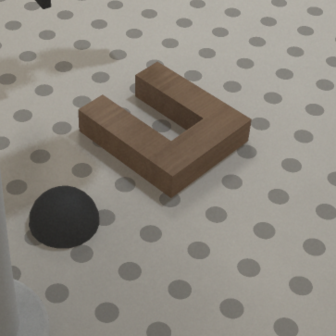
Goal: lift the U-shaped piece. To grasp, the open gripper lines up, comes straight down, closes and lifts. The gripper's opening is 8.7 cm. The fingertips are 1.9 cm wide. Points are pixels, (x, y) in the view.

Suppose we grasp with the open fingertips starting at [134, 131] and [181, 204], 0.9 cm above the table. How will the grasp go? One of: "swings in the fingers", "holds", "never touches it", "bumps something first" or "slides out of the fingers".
bumps something first
